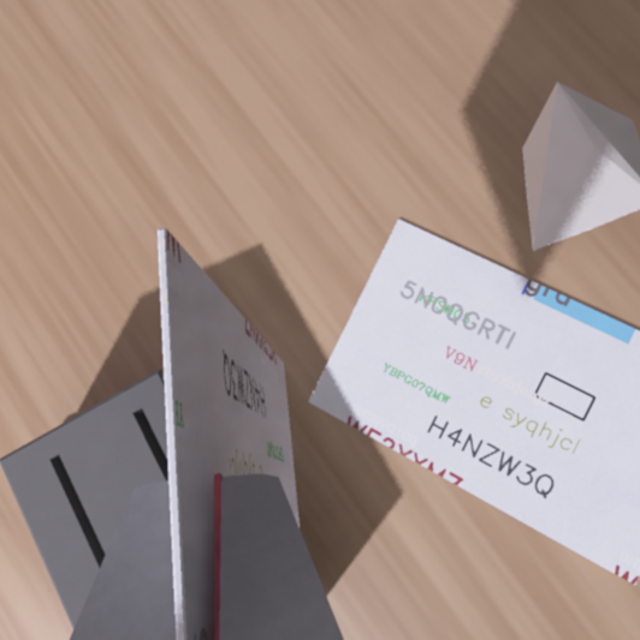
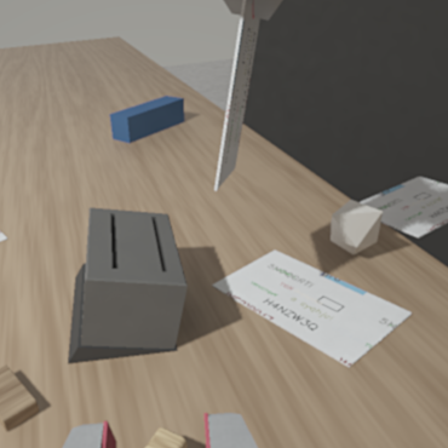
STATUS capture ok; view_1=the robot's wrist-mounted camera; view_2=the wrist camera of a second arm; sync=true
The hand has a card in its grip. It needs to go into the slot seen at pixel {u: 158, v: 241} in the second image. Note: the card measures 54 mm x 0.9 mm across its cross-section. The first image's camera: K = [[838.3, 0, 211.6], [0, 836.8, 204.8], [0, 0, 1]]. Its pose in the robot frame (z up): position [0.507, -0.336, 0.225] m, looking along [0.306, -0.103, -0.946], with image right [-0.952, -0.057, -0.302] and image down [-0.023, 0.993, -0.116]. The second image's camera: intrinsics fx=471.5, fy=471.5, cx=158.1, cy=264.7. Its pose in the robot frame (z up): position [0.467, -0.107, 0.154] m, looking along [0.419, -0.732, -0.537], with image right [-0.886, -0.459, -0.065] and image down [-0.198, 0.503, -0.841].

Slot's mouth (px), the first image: (192, 521)
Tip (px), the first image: (295, 512)
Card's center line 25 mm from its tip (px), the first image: (276, 514)
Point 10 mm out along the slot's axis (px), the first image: (185, 528)
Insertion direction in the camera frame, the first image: [0.13, 0.22, 0.97]
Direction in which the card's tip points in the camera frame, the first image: [0.21, 0.33, 0.92]
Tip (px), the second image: (226, 178)
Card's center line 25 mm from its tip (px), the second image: (235, 121)
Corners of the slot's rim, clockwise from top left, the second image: (151, 216), (156, 216), (167, 272), (162, 271)
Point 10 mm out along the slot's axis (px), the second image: (161, 223)
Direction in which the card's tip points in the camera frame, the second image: [-0.10, 0.91, 0.39]
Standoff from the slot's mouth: 38.0 mm
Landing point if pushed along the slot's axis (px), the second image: (209, 250)
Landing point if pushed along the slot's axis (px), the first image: (301, 489)
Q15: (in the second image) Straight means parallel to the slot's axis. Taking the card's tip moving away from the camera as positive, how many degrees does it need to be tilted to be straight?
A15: 8°
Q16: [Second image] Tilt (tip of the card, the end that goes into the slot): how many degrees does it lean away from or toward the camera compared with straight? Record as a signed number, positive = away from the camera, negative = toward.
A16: -8°
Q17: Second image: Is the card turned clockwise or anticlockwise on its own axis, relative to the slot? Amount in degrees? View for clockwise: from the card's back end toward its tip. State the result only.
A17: 23° clockwise
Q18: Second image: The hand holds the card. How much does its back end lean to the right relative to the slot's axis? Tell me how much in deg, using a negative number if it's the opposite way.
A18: -3
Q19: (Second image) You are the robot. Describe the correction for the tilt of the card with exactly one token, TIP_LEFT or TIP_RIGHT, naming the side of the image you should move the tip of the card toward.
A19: TIP_LEFT
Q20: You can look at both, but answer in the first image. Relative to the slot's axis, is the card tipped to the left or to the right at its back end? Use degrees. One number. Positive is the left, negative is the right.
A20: +5
